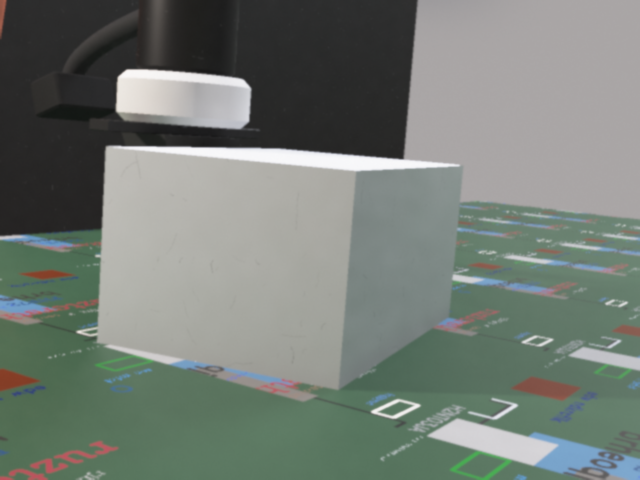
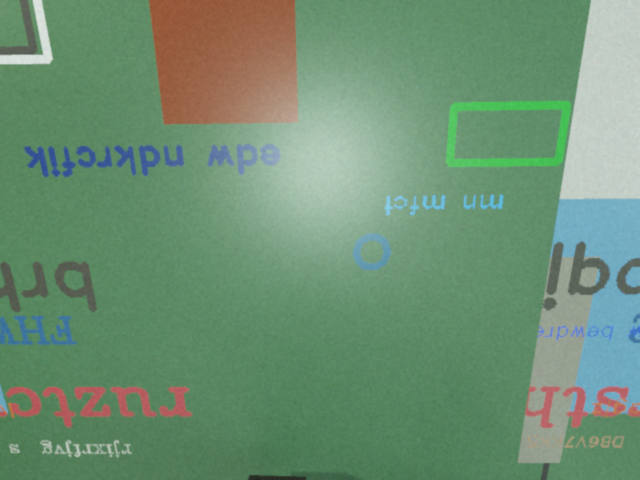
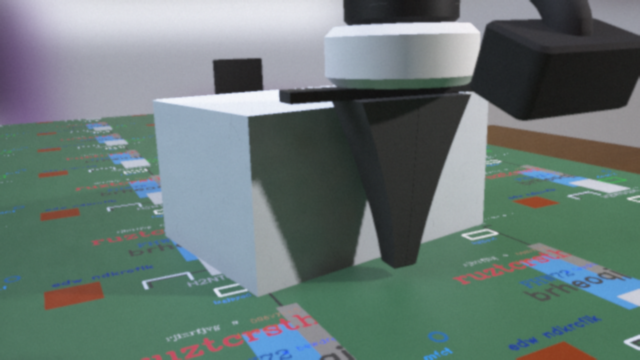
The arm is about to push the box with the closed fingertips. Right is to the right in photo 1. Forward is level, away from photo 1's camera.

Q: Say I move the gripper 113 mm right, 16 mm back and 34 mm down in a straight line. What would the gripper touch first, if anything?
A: The box
